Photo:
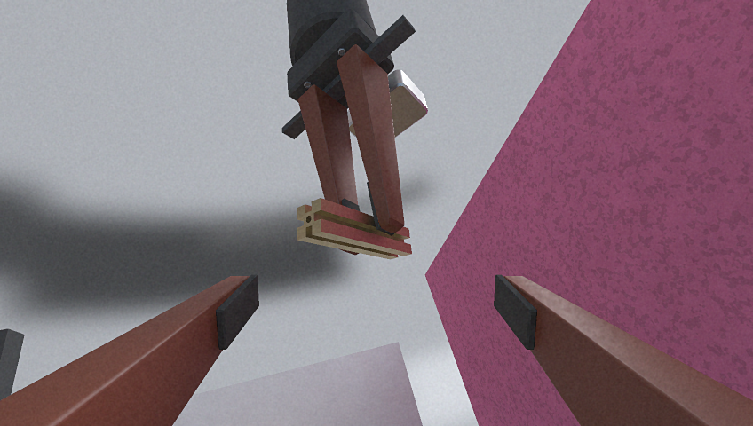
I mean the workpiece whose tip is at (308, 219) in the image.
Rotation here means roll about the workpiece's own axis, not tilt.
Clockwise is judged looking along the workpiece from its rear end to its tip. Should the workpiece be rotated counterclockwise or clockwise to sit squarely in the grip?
Clockwise
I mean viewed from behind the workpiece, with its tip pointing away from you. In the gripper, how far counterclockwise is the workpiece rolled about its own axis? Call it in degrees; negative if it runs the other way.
12
